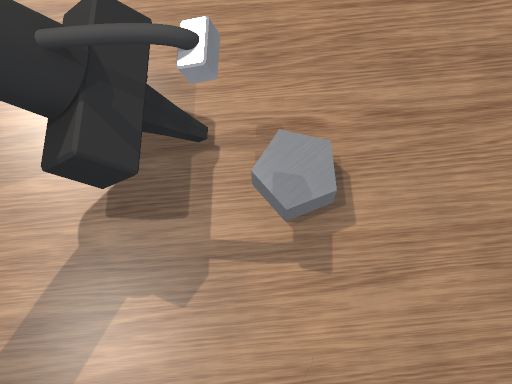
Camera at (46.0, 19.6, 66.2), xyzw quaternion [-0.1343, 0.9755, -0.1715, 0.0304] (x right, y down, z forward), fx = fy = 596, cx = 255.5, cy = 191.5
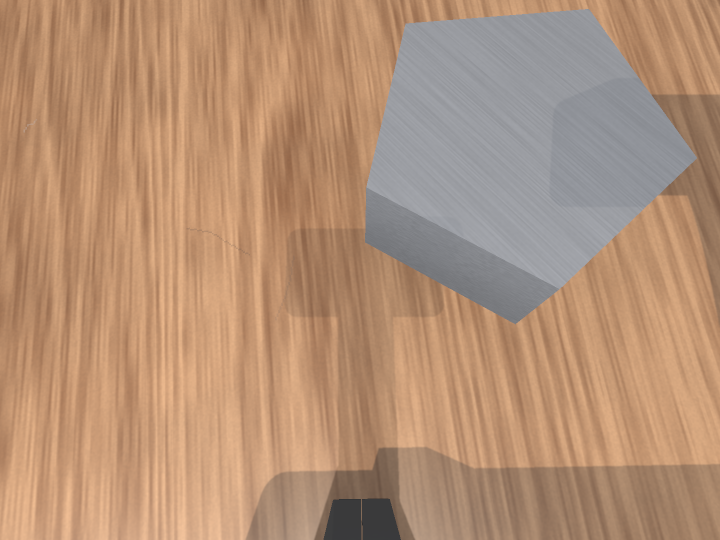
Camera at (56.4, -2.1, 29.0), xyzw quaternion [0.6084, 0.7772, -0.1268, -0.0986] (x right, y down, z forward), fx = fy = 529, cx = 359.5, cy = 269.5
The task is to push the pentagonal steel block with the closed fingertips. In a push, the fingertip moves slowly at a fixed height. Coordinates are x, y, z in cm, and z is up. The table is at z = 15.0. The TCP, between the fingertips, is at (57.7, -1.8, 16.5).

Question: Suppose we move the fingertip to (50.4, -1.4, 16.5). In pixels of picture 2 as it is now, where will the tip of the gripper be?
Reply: (443, 215)

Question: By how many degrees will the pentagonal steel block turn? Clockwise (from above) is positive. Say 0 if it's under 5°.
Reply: 7
